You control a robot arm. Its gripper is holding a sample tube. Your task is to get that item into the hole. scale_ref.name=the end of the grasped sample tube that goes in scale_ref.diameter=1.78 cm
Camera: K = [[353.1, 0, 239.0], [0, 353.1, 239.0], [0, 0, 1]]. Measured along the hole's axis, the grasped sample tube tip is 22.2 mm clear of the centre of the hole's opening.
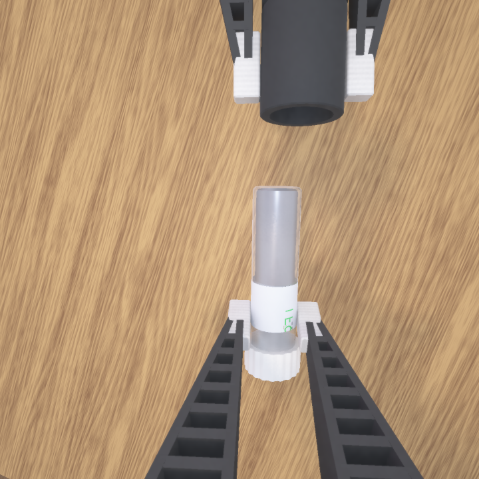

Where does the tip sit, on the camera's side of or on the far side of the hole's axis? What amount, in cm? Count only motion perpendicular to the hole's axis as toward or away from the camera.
Far side, 1.04 cm

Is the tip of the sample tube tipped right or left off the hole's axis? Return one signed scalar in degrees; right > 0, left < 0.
1

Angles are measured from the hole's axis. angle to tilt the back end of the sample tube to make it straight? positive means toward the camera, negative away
+7°

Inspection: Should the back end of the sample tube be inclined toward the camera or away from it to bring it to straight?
The back end should be inclined 7° toward the camera.

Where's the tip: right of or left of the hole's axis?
Left

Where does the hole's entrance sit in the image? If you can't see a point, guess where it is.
(300, 116)

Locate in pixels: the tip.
(277, 186)

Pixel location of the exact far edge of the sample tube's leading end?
(277, 185)

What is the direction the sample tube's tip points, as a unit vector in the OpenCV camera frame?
[0.01, -0.98, -0.19]

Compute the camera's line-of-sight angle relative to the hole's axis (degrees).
75 deg

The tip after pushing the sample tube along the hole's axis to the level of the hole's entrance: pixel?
(278, 124)
